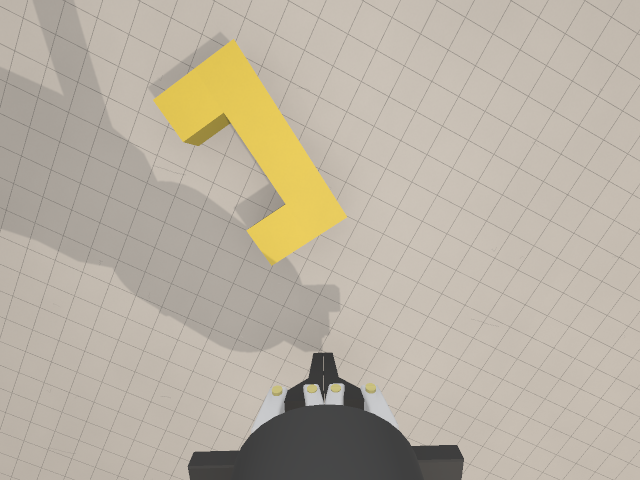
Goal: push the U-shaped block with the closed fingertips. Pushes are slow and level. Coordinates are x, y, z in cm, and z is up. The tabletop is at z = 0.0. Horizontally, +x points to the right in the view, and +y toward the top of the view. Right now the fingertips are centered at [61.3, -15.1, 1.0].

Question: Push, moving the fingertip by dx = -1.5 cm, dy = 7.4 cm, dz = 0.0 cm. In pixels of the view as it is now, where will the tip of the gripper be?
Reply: [291, 223]

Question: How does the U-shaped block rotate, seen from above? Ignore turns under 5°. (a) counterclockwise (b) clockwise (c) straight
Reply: c

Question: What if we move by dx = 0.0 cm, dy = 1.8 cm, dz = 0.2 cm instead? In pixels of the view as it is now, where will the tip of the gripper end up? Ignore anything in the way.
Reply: [323, 332]

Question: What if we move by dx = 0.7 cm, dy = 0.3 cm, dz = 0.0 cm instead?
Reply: [335, 355]

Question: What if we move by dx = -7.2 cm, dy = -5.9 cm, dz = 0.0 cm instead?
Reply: [197, 453]

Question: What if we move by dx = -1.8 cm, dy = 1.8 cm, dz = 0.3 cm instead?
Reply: [287, 332]
